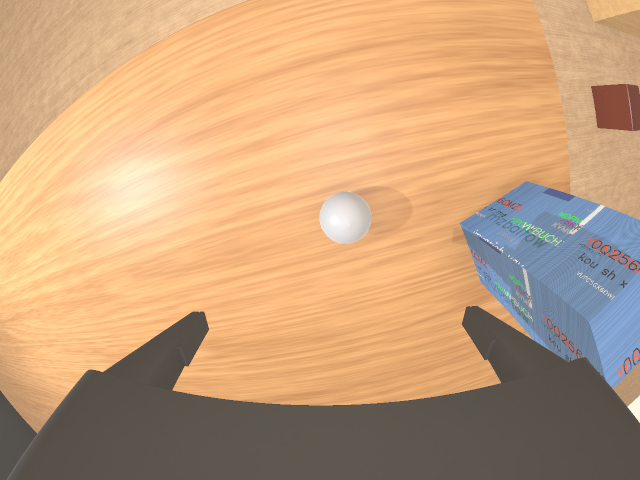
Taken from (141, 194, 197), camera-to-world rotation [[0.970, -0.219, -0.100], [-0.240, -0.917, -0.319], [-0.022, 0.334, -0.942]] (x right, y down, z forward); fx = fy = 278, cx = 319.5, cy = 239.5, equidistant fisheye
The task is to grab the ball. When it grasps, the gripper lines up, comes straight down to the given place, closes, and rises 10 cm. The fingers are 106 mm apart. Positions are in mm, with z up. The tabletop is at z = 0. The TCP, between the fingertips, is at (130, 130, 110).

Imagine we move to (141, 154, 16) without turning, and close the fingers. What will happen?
It's held firmly, and lifts cleanly.

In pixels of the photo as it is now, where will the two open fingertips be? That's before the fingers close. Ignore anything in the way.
(262, 207) and (417, 204)
